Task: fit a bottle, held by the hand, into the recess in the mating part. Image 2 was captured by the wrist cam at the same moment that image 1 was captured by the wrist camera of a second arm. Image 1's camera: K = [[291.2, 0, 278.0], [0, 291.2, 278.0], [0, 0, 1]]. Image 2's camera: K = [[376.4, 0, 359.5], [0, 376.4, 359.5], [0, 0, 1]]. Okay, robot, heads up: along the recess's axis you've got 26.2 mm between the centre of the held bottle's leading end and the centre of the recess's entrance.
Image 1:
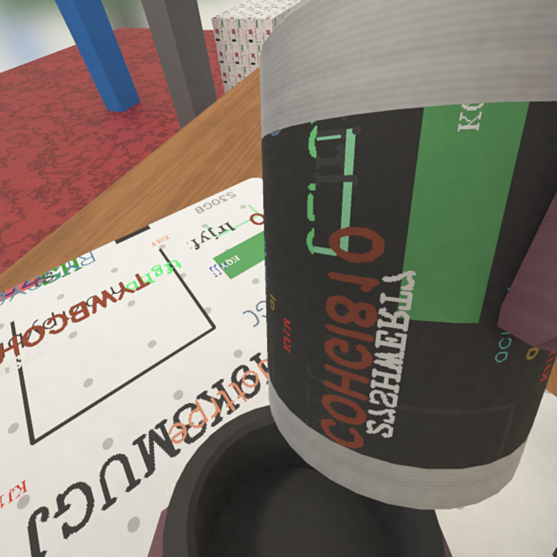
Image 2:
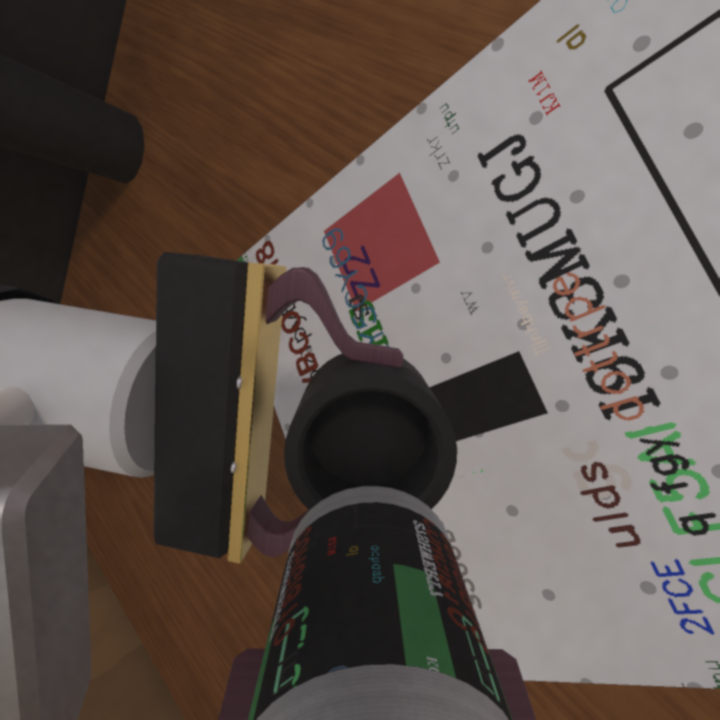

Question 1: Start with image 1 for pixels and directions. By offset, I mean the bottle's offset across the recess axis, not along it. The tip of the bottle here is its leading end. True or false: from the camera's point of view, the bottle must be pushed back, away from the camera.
False
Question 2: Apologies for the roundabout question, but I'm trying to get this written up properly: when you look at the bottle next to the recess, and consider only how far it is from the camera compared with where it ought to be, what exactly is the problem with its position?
It's too far from the camera
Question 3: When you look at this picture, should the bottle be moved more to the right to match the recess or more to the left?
left
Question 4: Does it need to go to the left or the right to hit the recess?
left
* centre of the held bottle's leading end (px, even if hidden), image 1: (378, 398)
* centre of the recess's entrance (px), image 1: (299, 495)
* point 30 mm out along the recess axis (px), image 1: (301, 388)
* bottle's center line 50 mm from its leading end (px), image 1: (410, 132)
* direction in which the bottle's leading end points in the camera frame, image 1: [0.01, 0.95, 0.32]
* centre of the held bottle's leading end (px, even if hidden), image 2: (370, 553)
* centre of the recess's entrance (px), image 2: (370, 458)
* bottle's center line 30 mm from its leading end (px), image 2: (375, 658)
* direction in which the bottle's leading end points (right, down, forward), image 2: [-0.01, -0.23, 0.97]
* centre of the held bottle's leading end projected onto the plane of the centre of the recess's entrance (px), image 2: (367, 499)
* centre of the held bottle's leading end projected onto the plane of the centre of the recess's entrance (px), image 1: (367, 489)
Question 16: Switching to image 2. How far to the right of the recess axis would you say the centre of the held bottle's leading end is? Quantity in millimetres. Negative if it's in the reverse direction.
-2.1
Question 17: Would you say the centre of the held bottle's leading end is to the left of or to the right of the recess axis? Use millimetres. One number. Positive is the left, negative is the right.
2.1
